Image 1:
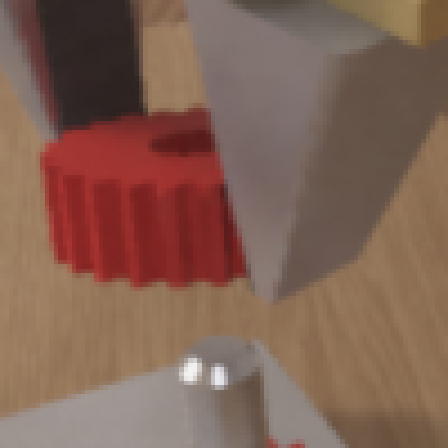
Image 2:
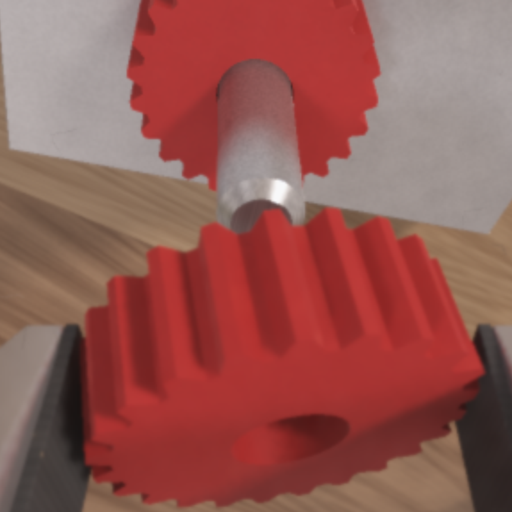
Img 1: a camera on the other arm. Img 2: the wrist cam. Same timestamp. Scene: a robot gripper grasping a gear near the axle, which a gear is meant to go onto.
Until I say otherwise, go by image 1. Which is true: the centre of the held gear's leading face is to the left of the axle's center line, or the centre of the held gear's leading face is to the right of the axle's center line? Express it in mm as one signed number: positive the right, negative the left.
-0.2
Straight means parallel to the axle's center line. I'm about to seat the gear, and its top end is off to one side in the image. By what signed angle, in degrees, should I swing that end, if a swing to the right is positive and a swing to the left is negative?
-2°
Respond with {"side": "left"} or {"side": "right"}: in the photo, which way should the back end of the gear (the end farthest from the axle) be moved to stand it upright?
{"side": "left"}
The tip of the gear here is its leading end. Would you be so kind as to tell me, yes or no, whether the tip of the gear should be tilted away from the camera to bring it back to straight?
Yes
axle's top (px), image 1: [218, 351]
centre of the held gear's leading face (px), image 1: [203, 237]
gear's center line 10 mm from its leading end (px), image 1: [197, 171]
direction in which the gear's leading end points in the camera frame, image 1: [0.03, 0.91, 0.41]
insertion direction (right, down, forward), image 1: [0.03, 0.81, 0.59]
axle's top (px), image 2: [261, 223]
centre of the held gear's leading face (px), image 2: [267, 333]
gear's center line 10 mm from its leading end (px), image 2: [283, 406]
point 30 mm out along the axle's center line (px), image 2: [270, 400]
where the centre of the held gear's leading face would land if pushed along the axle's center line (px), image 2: [261, 222]
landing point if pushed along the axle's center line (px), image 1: [217, 351]
